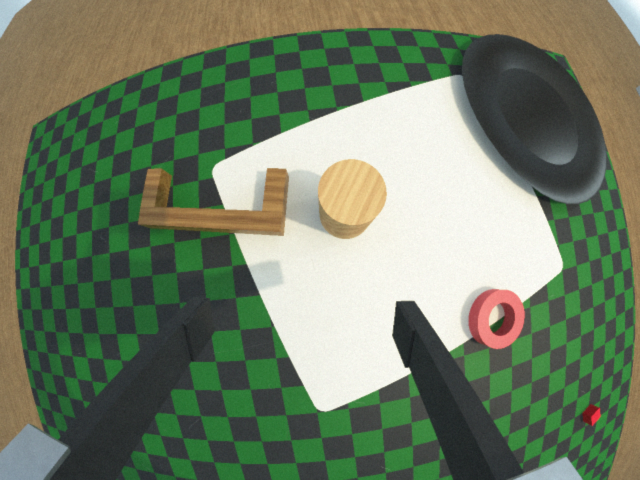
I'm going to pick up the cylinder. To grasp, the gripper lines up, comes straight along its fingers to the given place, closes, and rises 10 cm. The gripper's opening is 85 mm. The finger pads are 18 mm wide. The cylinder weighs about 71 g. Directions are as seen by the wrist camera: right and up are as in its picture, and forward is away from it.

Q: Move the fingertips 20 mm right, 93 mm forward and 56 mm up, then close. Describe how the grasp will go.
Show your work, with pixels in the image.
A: Open fingertips: (279, 213) and (389, 213)
Their height above the table: 40 mm
Way in: clear.
The fingers overlap it by 32 mm from their tips.
Width at the pads: 46 mm
Once gripped, the pads press on it head-on.
Weight: about 71 g
Center of mass: (348, 203)
The pads can hold that.
Answer: It's held firmly, and lifts cleanly.

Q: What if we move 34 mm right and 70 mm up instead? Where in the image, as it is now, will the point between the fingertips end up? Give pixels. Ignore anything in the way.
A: (376, 166)

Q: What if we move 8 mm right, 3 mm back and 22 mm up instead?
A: (318, 272)

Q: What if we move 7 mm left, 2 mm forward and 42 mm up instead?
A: (284, 227)

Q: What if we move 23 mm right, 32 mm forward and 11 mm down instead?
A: (344, 323)

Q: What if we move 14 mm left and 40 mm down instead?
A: (273, 395)

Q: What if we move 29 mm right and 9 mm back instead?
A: (368, 324)

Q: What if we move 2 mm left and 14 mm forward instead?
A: (297, 311)
